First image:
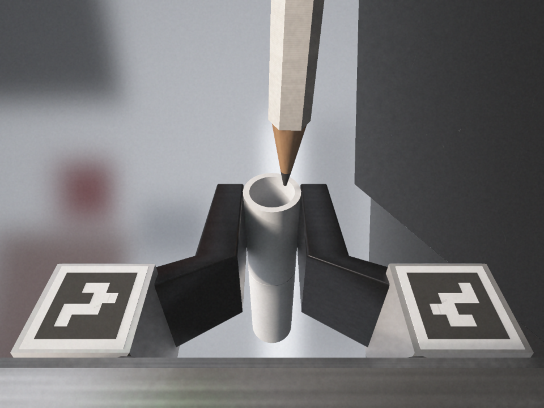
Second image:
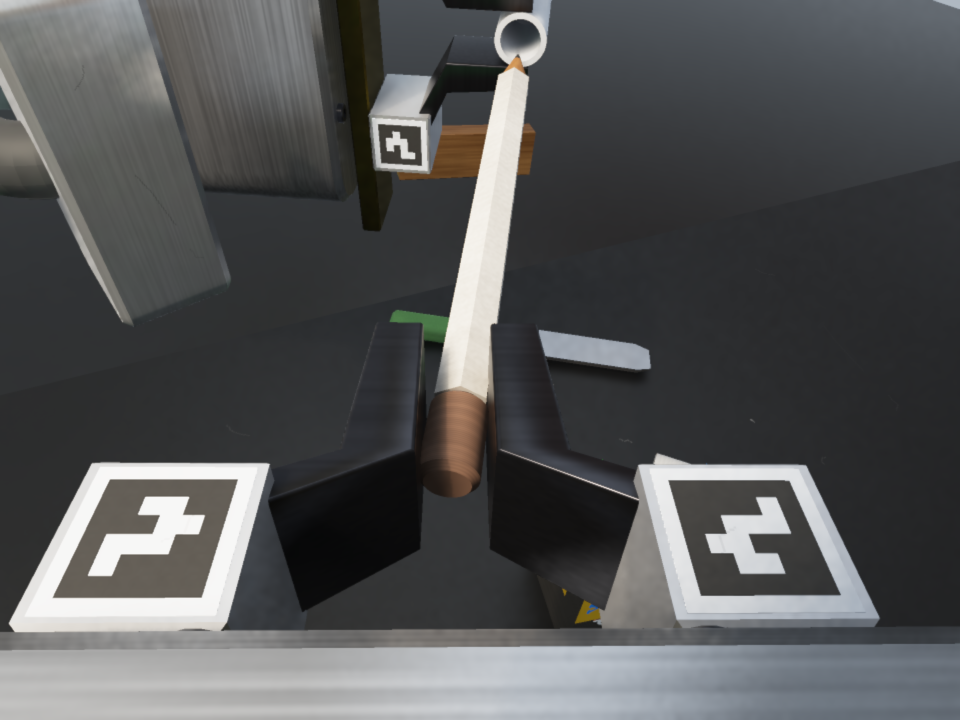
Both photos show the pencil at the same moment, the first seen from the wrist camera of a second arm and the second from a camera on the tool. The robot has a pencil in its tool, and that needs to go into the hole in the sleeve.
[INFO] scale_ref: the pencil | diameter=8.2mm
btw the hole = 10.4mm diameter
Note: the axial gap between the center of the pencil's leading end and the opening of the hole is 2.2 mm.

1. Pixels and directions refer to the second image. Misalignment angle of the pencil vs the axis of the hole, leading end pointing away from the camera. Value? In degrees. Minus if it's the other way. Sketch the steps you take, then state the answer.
If it were straight, the pencil would be seen about 21° from end-on
It's seen about 23° from end-on
Its back end leans 23 - 21 = 2° further from the camera, so its leading end points nearer to the camera
Answer: -2
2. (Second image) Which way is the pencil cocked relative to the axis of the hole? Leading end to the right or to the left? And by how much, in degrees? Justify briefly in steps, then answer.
Leading end at [518, 55]
50 mm back along its center line: [501, 158]
If it were straight, that would be at [499, 151]
The difference has a component of 2.4 px to the right
At about 4.91 px/mm, that's 2.4 / 4.91 = 0.5 mm
Its back end leans asin(0.5 / 50) = 1° that way, so its leading end points to the left
Answer: 1° left
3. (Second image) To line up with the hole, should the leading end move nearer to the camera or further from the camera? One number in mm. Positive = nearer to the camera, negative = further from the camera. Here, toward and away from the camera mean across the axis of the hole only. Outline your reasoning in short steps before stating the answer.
The second image: leading end at [518, 55], hole at [520, 40]
The first image: leading end at [285, 184], hole at [271, 191]
Let g be the gap along the axis, d the offset away from the second image's camera, and s the offset to the right in the second image
s ≈ 0.1 mm
In the second image it looks 3.5 mm out along the axis: 0.34 g + 0.94 d = 3.5
In the first image it looks 1.5 mm out along the axis: 0.74 g - 0.08 d + 0.67 s = 1.5
Solving: g = 2.3 mm, d = 2.9 mm
Answer: 2.9
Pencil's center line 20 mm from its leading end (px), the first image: [290, 103]
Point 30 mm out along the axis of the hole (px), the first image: [271, 62]
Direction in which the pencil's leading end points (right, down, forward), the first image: [-0.03, 0.72, 0.69]
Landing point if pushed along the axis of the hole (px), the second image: [518, 52]
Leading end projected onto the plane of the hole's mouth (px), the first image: [284, 192]
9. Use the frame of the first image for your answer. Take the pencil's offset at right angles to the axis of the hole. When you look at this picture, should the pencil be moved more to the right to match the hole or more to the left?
left
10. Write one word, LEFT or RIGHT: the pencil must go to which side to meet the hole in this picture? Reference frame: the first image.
LEFT
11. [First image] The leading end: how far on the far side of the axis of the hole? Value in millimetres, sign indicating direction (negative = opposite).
-0.2
